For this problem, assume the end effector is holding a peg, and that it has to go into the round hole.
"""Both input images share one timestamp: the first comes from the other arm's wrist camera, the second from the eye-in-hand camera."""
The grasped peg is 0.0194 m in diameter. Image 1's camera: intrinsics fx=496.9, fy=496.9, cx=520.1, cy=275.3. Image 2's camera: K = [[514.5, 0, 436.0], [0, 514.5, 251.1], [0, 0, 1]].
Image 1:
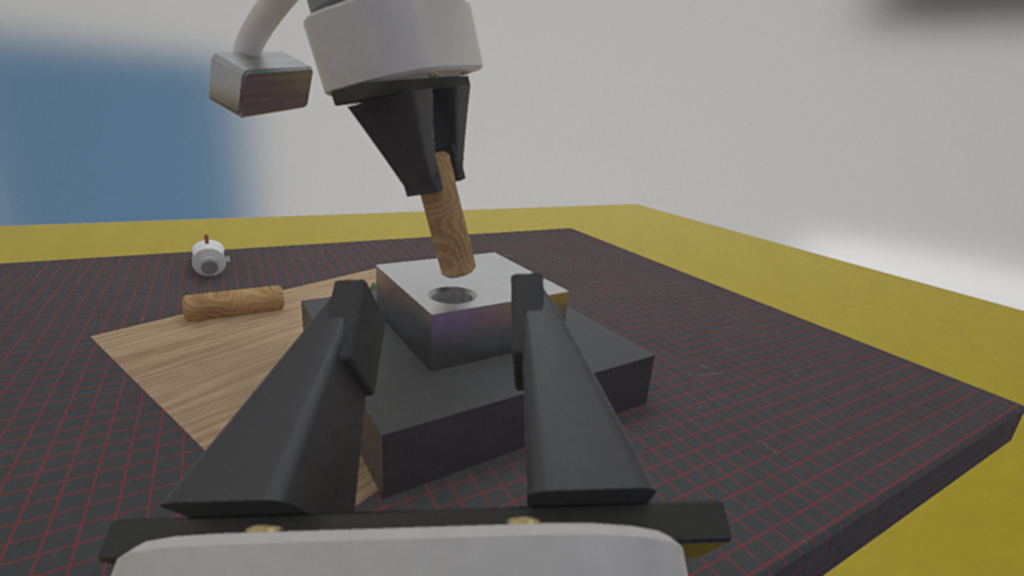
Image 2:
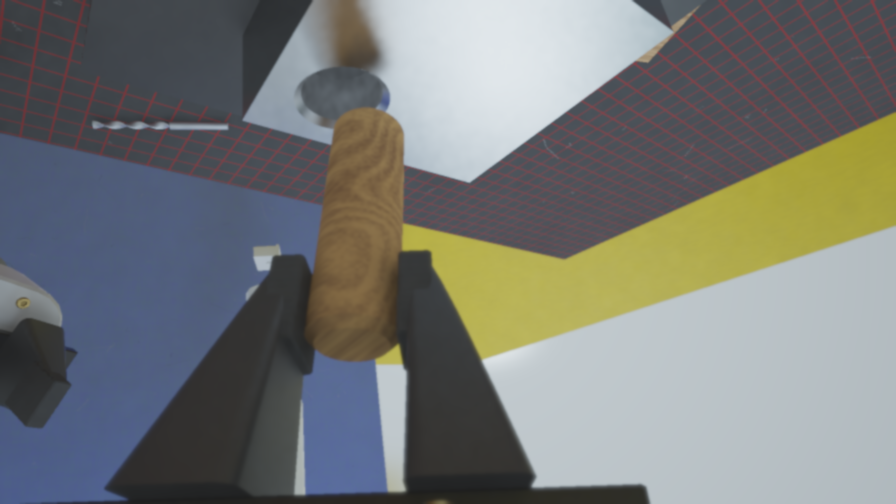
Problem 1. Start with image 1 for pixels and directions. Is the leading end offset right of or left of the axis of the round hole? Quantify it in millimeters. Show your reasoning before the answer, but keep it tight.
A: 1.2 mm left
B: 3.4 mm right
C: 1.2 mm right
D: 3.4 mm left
Leading end at [459, 272], round hole at [452, 294]
Gap along the axis ≈ 10.9 mm
Pushed straight in, it lands at [459, 291]
Its miss has a component of 6.2 px right
Scale that way ≈ 1.83 px/mm
Offset = 6.2 / 1.83 = 3.4 mm
Answer: B

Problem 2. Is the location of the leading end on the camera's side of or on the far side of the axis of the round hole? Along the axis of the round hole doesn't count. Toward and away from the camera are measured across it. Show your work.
Image 1: leading end at [459, 272], round hole at [452, 294]
Image 2: leading end at [369, 131], round hole at [343, 100]
Let g be the gap along the axis, d the offset away from image 1's camera, and s the offset to the right in image 1
s ≈ 3.4 mm
In image 1 it looks 12.1 mm out along the axis: 0.93 g + 0.36 d = 12.1
In image 2 it looks 6.4 mm across the axis (right is positive): 0.85 d + 0.53 s = 6.4
Solving: g = 10.9 mm, d = 5.4 mm
Answer: Far side

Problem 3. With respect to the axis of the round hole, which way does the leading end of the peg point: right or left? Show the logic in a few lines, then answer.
Leading end at [459, 272]
30 mm back along its center line: [446, 220]
If it were straight, that would be at [461, 219]
The difference has a component of 15.4 px left
At about 1.9 px/mm, that's 15.4 / 1.9 = 8.1 mm
Its rear end leans asin(8.1 / 30) = 16° that way, so its leading end points right
Answer: Right
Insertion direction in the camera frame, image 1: [-0.07, 0.95, 0.31]
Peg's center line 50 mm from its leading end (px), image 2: [357, 284]
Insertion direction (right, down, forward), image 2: [-0.14, -0.92, 0.37]
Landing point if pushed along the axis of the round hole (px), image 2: [366, 99]
